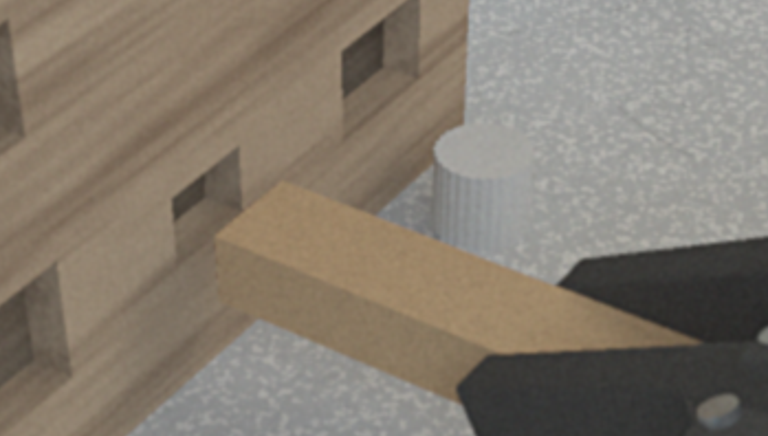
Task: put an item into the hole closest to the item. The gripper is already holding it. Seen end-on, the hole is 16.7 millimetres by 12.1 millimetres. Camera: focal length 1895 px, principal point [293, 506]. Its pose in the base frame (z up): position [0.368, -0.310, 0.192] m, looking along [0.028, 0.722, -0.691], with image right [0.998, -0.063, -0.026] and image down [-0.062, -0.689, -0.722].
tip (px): [247, 239]
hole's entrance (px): [208, 205]
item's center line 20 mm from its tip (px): [361, 285]
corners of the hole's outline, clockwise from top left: [171, 198], [239, 145], [242, 211], [176, 266]
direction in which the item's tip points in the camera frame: [-0.81, -0.39, 0.44]
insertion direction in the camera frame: [-0.82, -0.38, 0.43]
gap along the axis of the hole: 10.0 mm
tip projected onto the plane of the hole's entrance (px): [192, 217]
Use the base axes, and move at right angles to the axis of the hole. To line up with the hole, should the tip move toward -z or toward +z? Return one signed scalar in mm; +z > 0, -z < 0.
0.0
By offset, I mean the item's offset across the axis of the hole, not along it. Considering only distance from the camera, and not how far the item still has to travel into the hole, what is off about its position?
It is too close to the camera
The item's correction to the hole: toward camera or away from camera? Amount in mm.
Away from camera, 2.8 mm.
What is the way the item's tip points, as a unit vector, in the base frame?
[-0.77, 0.63, 0.00]
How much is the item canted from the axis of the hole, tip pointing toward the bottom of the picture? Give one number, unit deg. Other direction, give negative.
0
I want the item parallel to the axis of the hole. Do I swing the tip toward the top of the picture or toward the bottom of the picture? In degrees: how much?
0 degrees
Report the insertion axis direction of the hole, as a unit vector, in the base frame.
[-0.78, 0.63, 0.00]
